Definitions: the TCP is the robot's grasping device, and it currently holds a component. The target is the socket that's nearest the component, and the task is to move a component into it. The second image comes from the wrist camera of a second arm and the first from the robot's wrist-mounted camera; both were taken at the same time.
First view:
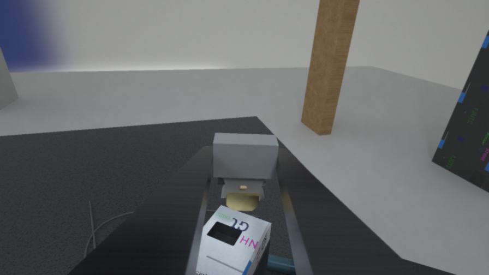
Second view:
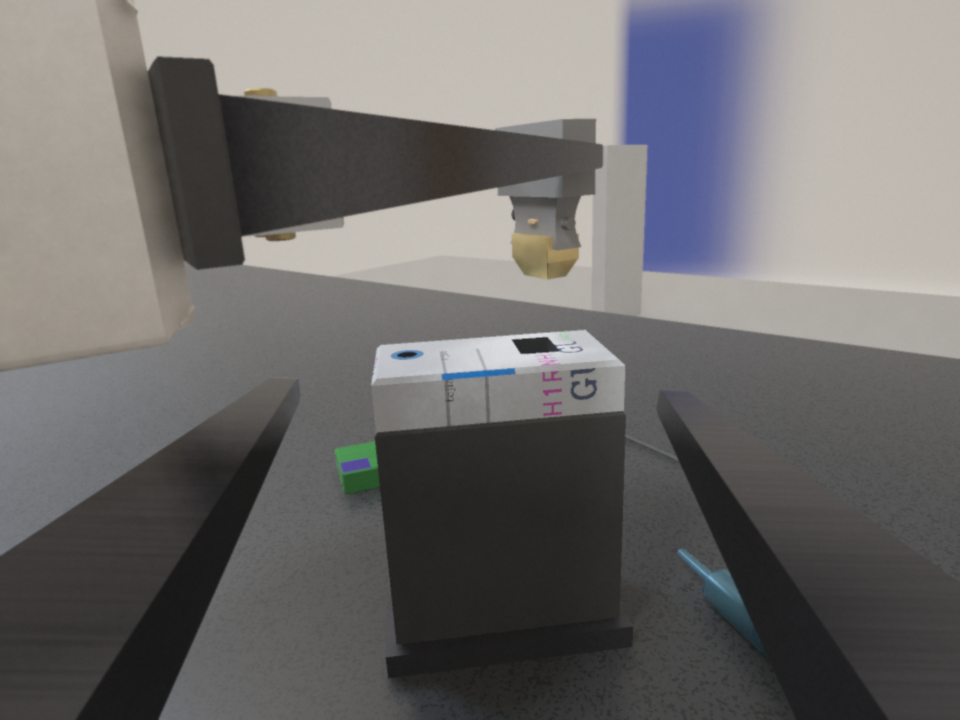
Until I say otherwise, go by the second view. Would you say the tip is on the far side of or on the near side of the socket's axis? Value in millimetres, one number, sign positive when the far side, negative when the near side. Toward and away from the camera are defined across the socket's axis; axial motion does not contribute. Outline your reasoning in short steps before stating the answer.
The second view: tip at (544, 275), socket at (534, 345)
The first view: tip at (242, 206), socket at (224, 232)
Let g be the gap along the axis, d the offset away from the second view's camera, and s the offset to the right in the second view
s ≈ 3.0 mm
In the second view it looks 18.1 mm out along the axis: 0.96 g + 0.28 d = 18.1
In the first view it looks 8.4 mm across the axis (right is positive): -0.77 d + 0.64 s = 8.4
Solving: g = 21.3 mm, d = -8.4 mm
Answer: -8.4

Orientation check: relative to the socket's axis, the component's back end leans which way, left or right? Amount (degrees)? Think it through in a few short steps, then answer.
Tip at (544, 275)
30 mm back along its center line: (543, 155)
If it were straight, that would be at (543, 154)
The difference has a component of 0.4 px left
At about 4.08 px/mm, that's 0.4 / 4.08 = 0.1 mm
Its back end leans asin(0.1 / 30) = 0° that way
Answer: 0°

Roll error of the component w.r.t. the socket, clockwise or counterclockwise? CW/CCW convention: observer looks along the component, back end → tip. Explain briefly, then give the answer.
Across its tip, its midline runs from (535, 277) to (554, 274)
Matched to the socket, that would run from (532, 276) to (556, 274)
So it's rolled about 25° counterclockwise
Answer: Counterclockwise

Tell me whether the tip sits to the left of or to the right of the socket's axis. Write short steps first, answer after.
Tip at (544, 275), socket at (534, 345)
Gap along the axis ≈ 21.4 mm
Pushed straight in, it lands at (545, 353)
Its miss has a component of 10.9 px right
Scale that way ≈ 3.6 px/mm
Offset = 10.9 / 3.6 = 3.0 mm
Answer: Right

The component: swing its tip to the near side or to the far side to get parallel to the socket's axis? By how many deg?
0°

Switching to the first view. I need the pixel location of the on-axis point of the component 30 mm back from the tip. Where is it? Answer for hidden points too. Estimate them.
(244, 153)

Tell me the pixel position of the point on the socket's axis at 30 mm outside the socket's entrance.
(225, 188)

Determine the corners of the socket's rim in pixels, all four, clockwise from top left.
(216, 220), (242, 231), (233, 246), (206, 234)

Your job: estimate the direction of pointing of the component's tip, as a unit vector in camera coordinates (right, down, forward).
[-0.05, 0.89, 0.45]

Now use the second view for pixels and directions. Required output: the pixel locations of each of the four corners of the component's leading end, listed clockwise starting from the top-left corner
(524, 275), (543, 272), (566, 276), (546, 279)

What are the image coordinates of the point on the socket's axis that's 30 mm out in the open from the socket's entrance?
(532, 239)

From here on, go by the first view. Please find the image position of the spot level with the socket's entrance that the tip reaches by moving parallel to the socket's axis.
(240, 237)
